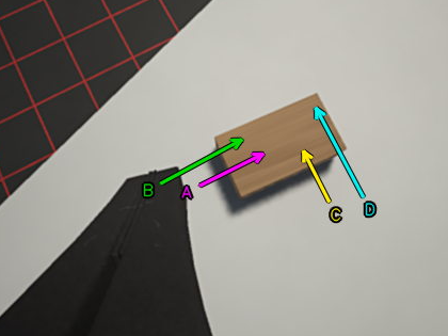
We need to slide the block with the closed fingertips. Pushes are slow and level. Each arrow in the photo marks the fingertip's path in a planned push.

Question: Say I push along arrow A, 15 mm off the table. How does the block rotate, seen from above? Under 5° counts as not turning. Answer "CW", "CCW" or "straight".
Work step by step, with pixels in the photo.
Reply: The push goes from (200, 185) to (262, 154).
In the photo, it goes mostly right.
The center of mass is at (277, 147).
The push's line passes through the center of mass.
Pushing right, through the center of mass, slides it with almost no turn.
Answer: straight
